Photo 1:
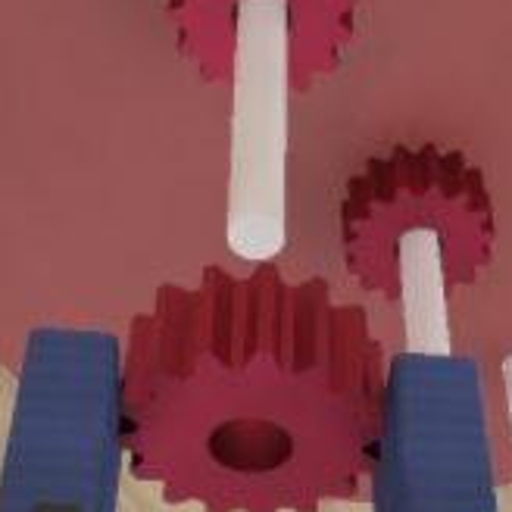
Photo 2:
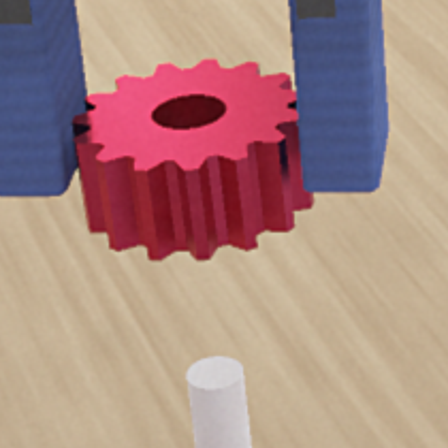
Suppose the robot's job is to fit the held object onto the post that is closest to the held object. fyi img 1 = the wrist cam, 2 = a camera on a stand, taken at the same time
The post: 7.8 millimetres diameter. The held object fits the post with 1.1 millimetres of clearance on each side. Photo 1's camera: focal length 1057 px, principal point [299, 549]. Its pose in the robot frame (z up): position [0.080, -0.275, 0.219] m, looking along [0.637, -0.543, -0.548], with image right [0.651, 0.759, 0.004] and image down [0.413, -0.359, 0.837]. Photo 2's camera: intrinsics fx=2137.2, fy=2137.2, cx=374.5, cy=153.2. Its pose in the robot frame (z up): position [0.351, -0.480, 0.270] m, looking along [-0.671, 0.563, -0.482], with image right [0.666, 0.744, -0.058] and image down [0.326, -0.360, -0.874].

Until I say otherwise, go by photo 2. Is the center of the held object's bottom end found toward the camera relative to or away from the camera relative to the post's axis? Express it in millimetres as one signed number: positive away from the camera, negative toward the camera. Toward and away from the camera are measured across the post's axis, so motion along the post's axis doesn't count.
2.9

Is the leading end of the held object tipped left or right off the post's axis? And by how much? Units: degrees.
1.0° right

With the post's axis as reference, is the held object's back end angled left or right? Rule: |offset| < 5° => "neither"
neither

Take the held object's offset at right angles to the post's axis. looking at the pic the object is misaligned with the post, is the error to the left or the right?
to the right

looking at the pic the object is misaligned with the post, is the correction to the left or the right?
to the left
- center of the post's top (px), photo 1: [256, 237]
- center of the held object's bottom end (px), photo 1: [254, 360]
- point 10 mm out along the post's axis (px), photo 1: [254, 288]
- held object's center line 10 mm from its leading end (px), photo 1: [251, 423]
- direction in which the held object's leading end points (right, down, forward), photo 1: [0.01, -0.84, 0.55]
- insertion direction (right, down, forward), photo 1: [0.00, -0.84, 0.55]
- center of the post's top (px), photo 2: [214, 372]
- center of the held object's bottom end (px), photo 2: [200, 200]
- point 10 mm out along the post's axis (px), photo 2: [207, 311]
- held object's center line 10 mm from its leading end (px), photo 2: [191, 134]
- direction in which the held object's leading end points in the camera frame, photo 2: [0.07, 0.87, 0.48]
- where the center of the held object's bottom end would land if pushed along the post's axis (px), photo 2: [218, 360]
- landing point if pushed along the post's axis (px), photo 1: [258, 219]
